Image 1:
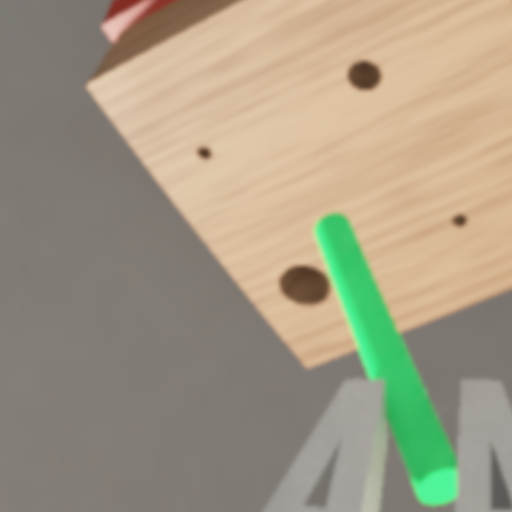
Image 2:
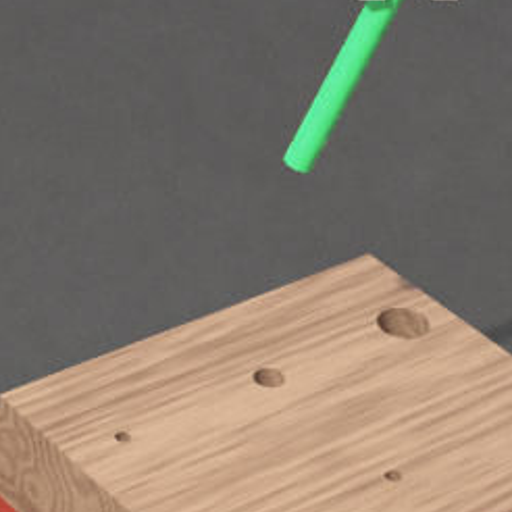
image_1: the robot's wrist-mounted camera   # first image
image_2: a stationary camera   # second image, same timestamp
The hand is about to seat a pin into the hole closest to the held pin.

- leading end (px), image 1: [332, 228]
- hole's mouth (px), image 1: [364, 75]
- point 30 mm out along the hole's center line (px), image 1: [343, 182]
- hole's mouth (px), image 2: [269, 377]
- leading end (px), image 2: [297, 163]
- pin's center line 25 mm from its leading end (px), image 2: [367, 33]
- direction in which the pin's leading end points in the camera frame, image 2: [-0.41, 0.79, 0.46]
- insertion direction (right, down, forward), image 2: [-0.08, 0.83, 0.56]
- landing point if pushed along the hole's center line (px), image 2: [268, 374]
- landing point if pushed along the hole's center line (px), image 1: [364, 70]

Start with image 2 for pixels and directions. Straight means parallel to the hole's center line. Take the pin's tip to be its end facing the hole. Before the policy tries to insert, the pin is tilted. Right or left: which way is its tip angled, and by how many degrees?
Left, 19 degrees

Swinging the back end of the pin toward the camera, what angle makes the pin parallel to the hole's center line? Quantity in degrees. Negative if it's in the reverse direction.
6

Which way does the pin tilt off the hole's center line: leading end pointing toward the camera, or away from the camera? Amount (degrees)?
toward, 6°

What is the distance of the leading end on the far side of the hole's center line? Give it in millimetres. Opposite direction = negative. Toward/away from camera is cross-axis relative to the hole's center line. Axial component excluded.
1.0

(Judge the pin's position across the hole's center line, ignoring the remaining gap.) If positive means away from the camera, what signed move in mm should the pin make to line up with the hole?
-1.0 mm
